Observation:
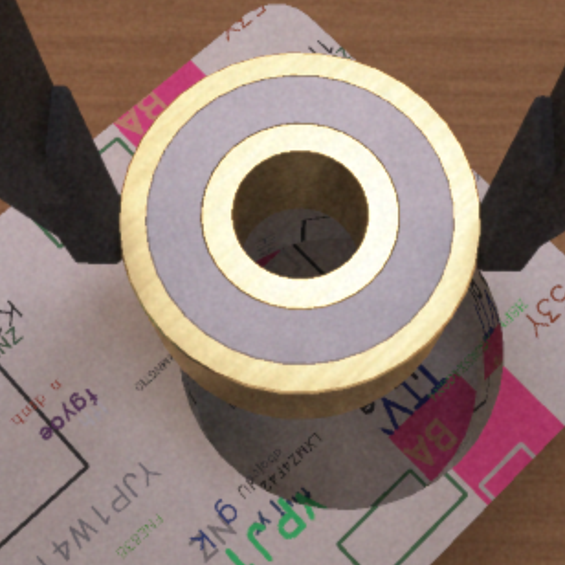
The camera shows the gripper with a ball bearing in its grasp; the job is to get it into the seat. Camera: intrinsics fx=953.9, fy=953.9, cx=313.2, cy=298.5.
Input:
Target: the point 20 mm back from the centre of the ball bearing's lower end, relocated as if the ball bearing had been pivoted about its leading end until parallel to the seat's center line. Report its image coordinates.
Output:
(300, 215)

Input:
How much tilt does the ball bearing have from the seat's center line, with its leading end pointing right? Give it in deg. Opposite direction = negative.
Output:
0

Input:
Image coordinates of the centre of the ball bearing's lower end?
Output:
(299, 264)

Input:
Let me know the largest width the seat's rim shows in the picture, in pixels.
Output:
324 px

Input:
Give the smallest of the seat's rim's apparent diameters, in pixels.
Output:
314 px

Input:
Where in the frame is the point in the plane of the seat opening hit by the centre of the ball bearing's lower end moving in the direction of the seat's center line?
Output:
(299, 264)

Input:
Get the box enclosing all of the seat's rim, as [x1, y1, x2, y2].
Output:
[179, 193, 502, 508]

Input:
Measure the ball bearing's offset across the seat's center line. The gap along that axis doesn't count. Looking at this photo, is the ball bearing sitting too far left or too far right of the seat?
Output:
It's sitting too far left.

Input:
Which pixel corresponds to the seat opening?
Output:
(341, 344)

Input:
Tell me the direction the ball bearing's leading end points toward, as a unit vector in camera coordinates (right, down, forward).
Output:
[-0.02, 0.27, 0.96]

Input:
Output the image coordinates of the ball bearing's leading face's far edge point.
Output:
(314, 122)

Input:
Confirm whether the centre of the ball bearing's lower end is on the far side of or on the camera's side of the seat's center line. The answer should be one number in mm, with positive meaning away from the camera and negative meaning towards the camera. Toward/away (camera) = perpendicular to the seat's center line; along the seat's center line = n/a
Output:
11.3
